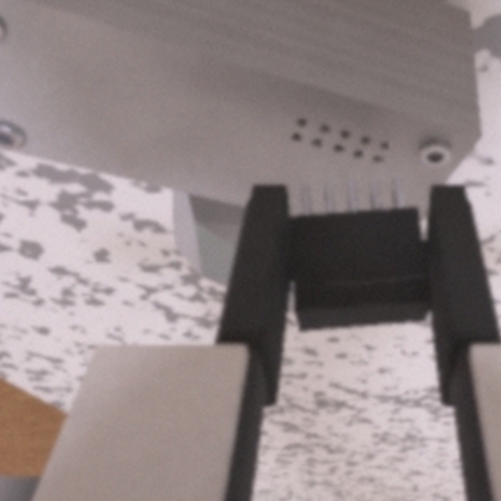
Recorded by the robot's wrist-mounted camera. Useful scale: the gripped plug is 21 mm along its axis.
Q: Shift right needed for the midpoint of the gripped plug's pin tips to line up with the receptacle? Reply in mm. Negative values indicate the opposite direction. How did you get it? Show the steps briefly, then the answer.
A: Leading end at (350, 189), receptacle at (341, 142)
Gap along the axis ≈ 8.5 mm
Pushed straight in, it lands at (353, 147)
Its miss has a component of 12.3 px right
Scale that way ≈ 6.18 px/mm
Offset = 12.3 / 6.18 = 2.0 mm
Answer: -2.0

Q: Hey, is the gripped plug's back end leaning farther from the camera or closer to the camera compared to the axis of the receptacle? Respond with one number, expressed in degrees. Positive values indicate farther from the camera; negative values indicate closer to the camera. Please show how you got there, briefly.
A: If it were straight, the gripped plug would be seen about 52° from end-on
It's seen about 56° from end-on
Its back end leans 56 - 52 = 4° farther from the camera, so its leading end points closer to the camera
Answer: +4

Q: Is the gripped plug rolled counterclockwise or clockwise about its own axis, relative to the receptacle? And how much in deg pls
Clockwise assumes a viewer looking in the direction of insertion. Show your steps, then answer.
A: Across its leading end, its midline runs from (301, 192) to (399, 185)
Matched to the receptacle, that would run from (303, 183) to (396, 195)
So it's rolled about 20° counterclockwise
Answer: 20° counterclockwise

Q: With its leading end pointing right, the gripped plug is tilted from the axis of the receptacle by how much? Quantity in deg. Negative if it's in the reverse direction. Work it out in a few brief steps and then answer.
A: Leading end at (350, 189)
20 mm back along its center line: (362, 308)
If it were straight, that would be at (343, 305)
The difference has a component of 19.4 px right
At about 7.25 px/mm, that's 19.4 / 7.25 = 2.7 mm
Its back end leans asin(2.7 / 20) = 8° that way, so its leading end points left
Answer: -8

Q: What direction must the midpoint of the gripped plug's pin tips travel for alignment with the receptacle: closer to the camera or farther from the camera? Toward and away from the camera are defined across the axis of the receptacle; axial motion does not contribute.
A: Closer
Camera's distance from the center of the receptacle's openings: 9.6 cm
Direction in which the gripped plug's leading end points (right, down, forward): [-0.09, -0.87, 0.48]
